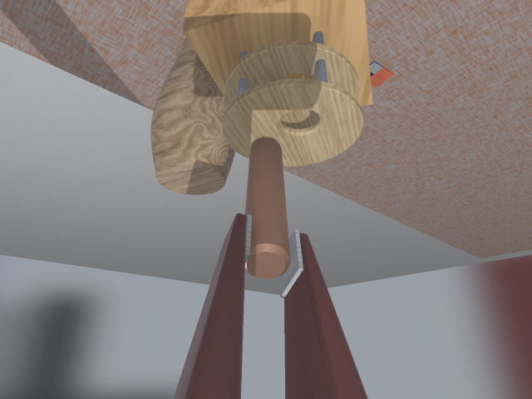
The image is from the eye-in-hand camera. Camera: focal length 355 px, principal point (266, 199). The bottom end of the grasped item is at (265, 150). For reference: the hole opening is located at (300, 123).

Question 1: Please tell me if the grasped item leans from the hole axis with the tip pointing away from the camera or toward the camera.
Away
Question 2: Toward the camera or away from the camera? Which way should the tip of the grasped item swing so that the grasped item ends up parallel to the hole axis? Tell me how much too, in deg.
31° toward
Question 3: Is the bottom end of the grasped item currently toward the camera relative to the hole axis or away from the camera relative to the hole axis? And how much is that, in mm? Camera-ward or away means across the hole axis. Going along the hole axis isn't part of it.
17.3 mm away
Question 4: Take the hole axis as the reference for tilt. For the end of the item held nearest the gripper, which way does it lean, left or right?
right
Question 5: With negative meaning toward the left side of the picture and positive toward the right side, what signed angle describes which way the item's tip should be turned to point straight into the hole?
+2°
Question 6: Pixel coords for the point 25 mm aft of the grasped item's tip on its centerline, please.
(265, 173)
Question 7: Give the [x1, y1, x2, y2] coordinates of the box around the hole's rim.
[281, 111, 320, 134]
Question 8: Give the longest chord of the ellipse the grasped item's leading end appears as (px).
24
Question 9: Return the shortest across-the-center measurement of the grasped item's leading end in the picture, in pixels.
22
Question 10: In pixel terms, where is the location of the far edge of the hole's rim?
(300, 134)
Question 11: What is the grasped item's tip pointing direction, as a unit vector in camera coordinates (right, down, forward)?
[0.00, -0.58, 0.82]
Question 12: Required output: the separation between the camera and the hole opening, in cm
18.9 cm
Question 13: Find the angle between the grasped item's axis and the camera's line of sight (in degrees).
27
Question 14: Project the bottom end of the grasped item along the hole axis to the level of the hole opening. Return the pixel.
(265, 142)
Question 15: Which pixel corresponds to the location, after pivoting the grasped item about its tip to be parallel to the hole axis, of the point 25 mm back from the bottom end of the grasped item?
(266, 190)
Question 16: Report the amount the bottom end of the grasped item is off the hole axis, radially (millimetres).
25.8
